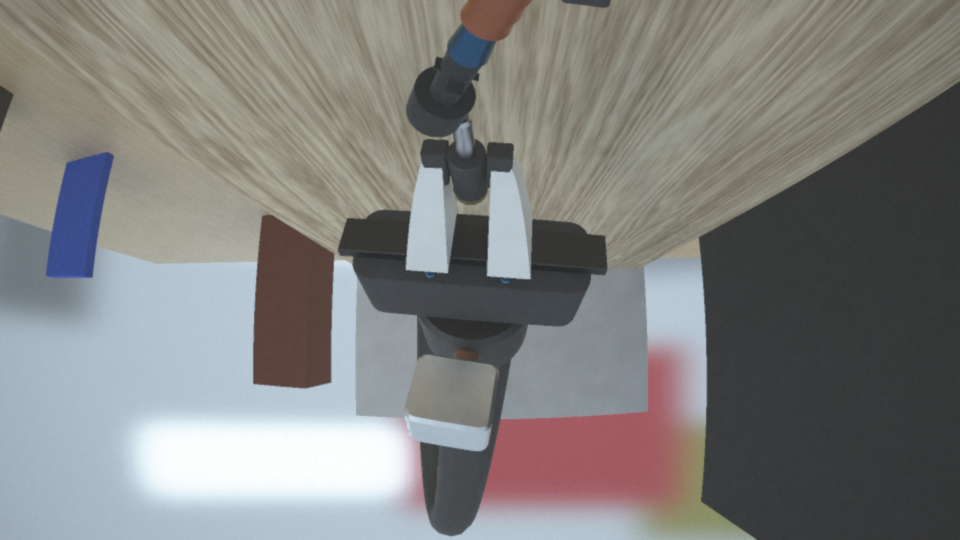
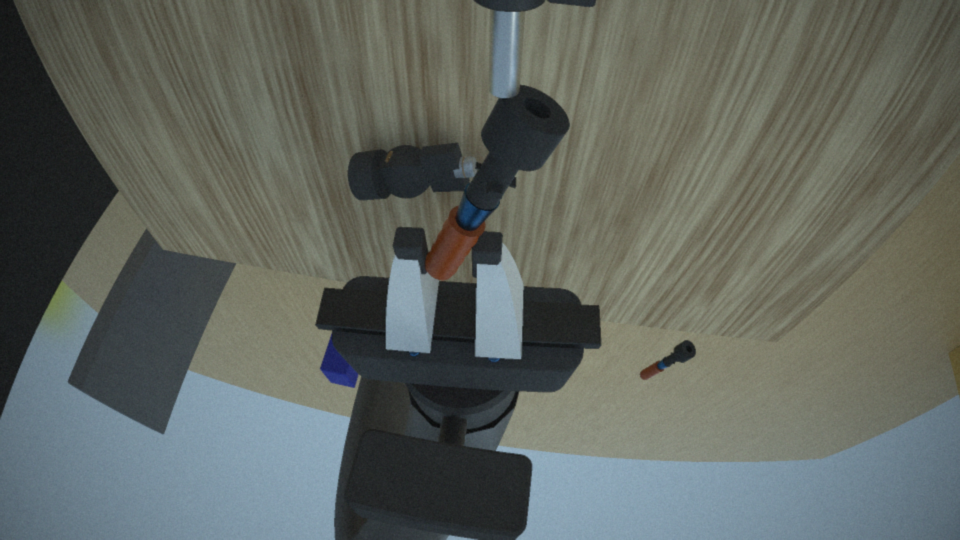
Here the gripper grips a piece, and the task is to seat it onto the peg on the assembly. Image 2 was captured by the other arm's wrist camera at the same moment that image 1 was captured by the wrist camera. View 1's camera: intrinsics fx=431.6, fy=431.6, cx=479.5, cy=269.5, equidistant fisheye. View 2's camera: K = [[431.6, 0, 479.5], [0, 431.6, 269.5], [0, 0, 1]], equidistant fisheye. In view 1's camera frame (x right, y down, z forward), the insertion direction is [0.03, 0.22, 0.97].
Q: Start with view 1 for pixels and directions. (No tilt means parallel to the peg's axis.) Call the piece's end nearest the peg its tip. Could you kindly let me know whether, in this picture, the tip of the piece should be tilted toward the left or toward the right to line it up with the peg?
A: The tip should be tilted toward the right.
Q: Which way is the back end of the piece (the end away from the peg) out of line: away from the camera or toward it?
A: Toward it
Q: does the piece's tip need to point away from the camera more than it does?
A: no
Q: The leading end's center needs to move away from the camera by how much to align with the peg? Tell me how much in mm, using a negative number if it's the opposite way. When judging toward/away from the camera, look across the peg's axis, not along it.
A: -1.6
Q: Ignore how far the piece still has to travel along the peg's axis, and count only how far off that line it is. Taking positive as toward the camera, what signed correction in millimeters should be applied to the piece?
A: +1.6 mm
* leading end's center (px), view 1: [434, 111]
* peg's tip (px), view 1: [461, 117]
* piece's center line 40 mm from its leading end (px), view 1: [481, 27]
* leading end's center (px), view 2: [537, 107]
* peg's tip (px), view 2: [503, 93]
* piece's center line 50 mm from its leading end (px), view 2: [458, 234]
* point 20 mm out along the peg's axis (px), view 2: [500, 158]
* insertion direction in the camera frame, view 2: [0.00, -0.52, -0.86]
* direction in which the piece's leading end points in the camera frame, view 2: [0.38, -0.50, -0.78]
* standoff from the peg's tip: 3.2 mm
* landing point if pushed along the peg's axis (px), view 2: [538, 96]
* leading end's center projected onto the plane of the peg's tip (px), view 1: [435, 117]
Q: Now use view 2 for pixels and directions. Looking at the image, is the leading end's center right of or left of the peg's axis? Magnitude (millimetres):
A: right, 7.5 mm
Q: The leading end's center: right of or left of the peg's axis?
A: right
